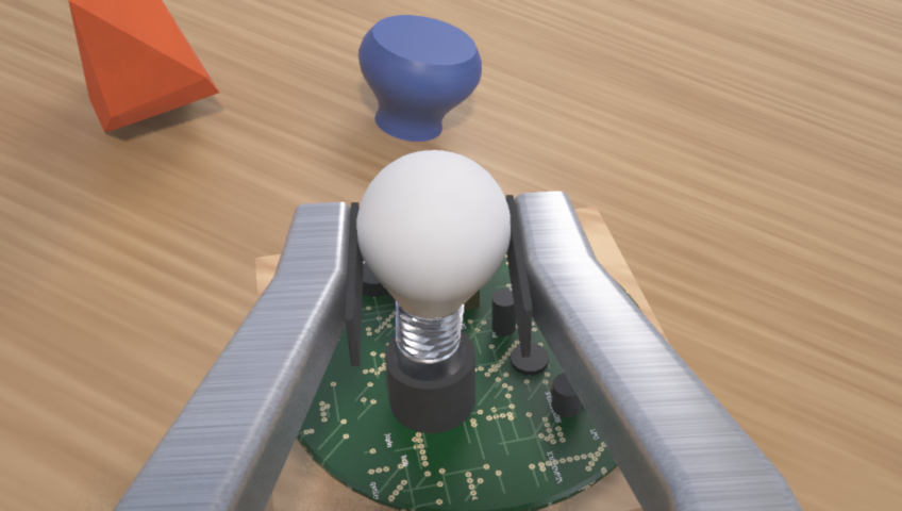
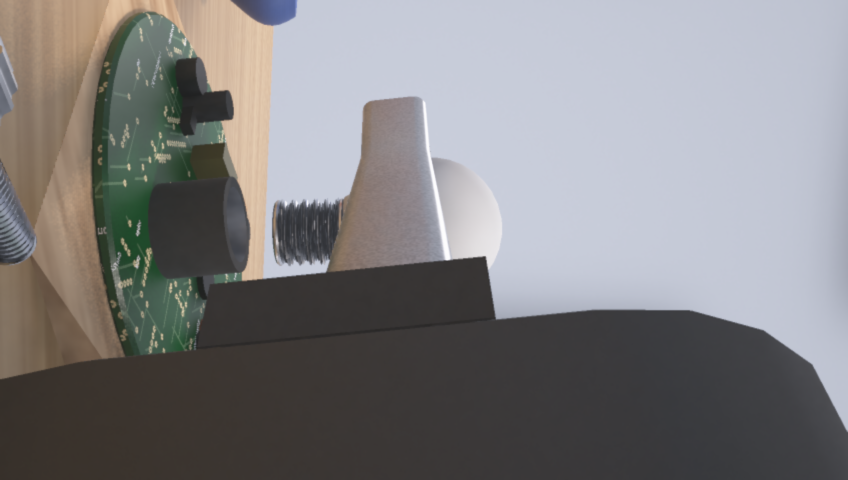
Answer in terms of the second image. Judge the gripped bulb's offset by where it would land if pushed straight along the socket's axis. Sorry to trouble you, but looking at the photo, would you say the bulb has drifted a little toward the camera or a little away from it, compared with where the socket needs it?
toward
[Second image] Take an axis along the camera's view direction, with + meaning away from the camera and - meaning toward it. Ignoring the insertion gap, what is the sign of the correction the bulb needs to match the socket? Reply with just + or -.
+
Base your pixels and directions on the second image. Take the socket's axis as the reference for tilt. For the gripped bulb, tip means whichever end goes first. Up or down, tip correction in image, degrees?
Down 4°
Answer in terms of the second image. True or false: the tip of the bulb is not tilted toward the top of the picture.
False
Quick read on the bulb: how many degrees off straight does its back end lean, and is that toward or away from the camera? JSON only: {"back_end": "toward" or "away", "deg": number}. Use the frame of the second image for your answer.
{"back_end": "away", "deg": 2}
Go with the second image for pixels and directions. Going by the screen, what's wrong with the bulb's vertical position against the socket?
It's low
